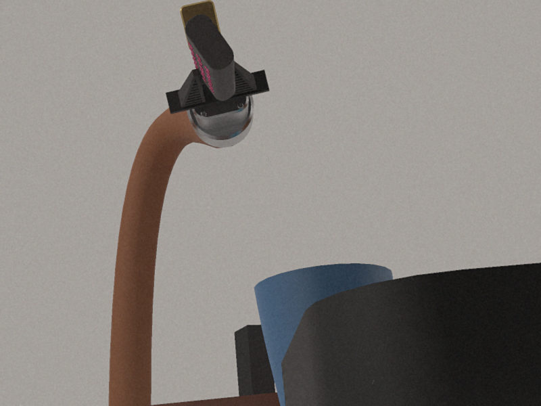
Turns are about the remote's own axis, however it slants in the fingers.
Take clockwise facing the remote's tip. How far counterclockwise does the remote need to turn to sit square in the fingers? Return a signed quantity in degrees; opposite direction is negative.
-22
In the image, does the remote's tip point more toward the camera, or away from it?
toward
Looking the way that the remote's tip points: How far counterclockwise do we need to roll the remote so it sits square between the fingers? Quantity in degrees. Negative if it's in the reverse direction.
22
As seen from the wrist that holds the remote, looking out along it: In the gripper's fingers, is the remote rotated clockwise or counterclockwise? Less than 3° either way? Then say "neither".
clockwise
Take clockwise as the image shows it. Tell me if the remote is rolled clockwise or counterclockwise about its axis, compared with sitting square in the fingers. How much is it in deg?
counterclockwise, 22°
